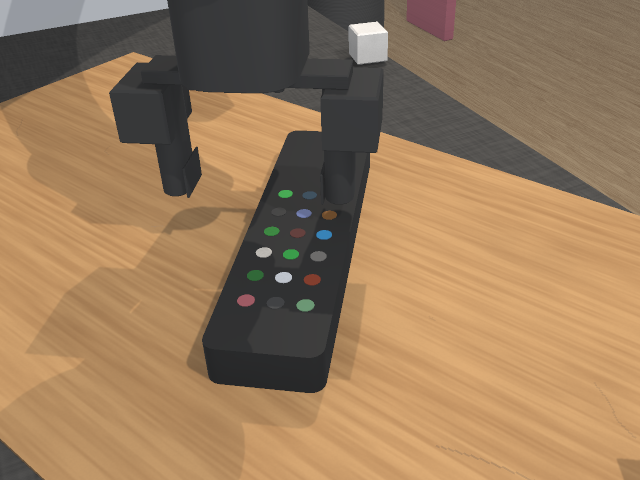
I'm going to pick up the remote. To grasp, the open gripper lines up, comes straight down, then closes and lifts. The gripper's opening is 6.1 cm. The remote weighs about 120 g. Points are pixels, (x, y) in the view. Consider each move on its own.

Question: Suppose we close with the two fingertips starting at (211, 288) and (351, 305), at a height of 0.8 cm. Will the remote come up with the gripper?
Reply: Yes.

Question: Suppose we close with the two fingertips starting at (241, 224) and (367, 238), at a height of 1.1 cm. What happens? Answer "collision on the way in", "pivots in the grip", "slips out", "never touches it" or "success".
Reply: success

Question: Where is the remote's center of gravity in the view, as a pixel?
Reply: (303, 234)

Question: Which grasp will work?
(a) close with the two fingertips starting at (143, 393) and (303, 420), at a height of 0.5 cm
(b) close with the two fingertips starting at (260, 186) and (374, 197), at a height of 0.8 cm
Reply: (b)

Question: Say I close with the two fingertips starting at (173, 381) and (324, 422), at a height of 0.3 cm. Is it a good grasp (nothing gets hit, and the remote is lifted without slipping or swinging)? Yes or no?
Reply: No

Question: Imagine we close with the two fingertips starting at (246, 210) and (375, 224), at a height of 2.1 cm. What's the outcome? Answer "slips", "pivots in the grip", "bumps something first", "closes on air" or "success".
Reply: closes on air

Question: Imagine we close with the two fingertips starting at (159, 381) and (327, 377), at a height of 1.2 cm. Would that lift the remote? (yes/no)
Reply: no

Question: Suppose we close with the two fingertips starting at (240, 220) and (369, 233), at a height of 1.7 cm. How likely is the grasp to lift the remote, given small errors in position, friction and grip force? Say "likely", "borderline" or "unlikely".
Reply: borderline
